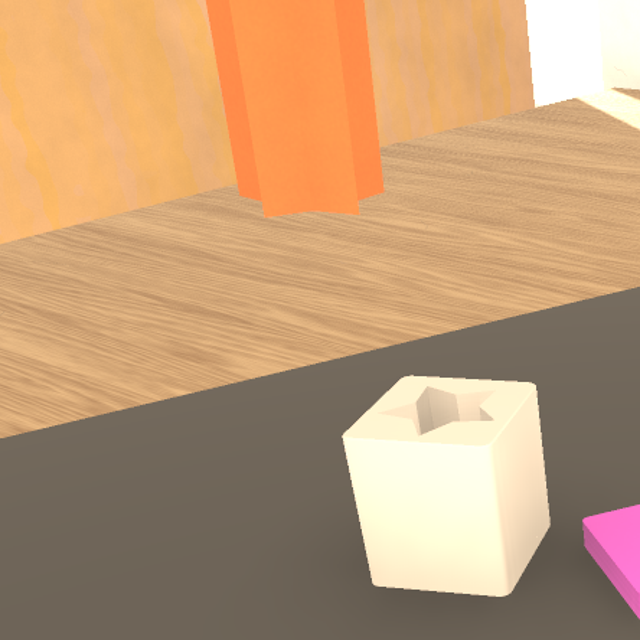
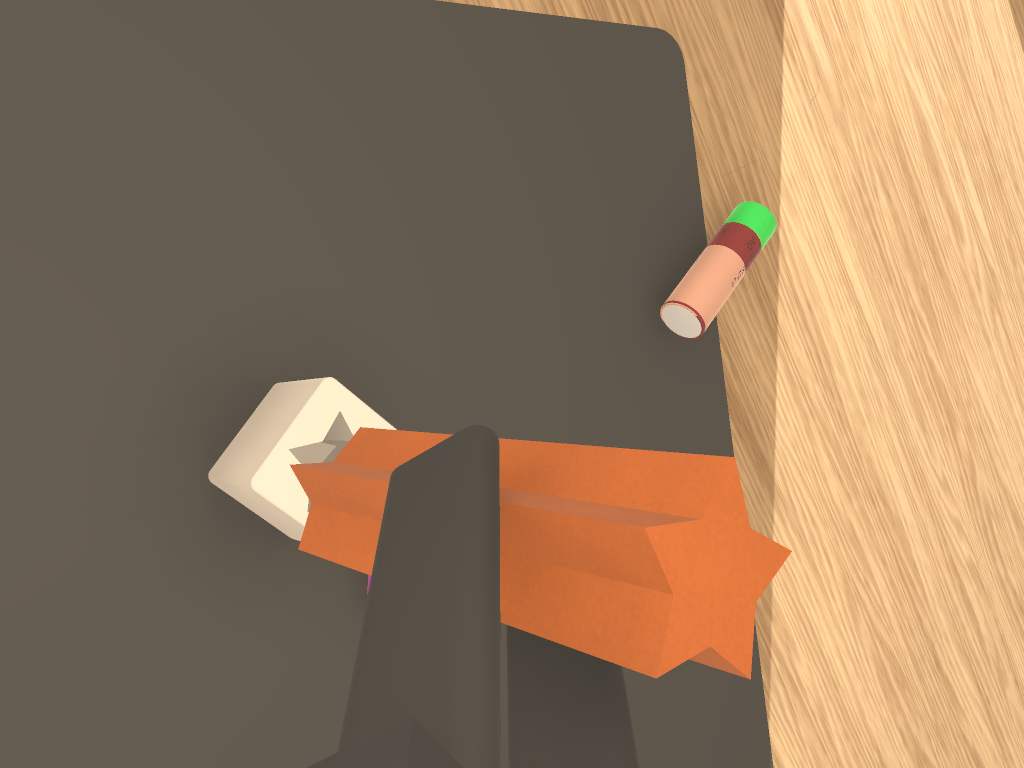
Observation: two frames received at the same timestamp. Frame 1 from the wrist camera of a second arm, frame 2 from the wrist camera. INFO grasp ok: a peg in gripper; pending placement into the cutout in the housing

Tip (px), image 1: (312, 199)
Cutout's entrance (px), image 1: (443, 408)
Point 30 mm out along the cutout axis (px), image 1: (425, 290)
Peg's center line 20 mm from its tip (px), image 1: (298, 99)
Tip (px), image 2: (347, 496)
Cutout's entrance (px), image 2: (339, 465)
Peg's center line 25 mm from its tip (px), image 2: (404, 509)
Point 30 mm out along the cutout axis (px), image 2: (386, 470)
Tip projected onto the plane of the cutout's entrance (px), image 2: (265, 482)
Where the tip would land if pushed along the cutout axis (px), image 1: (358, 432)
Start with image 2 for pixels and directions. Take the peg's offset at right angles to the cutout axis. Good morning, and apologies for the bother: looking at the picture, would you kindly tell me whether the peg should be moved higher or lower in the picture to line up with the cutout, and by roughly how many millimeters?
Higher, by 7 mm
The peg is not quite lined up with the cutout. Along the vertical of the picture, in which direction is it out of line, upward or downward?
Downward
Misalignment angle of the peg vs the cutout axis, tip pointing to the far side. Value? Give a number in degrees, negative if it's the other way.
-3
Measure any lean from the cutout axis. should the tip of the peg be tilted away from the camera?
yes
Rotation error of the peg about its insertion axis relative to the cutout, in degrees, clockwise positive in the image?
+10
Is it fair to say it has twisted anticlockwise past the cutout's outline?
No
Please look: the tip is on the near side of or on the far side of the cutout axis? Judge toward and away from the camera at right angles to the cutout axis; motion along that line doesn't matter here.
Near side
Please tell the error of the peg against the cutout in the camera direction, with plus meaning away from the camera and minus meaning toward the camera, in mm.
-21 mm
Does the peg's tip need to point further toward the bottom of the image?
Yes
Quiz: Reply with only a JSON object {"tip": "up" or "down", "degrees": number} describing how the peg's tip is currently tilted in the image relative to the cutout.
{"tip": "up", "degrees": 2}
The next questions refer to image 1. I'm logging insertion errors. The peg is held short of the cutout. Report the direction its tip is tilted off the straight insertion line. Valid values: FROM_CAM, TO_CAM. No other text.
FROM_CAM
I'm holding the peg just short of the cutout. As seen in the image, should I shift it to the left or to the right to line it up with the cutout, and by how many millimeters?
To the right, 20 mm
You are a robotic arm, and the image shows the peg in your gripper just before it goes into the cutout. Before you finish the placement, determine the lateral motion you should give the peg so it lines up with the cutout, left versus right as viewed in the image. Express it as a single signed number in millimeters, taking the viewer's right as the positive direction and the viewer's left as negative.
+20 mm
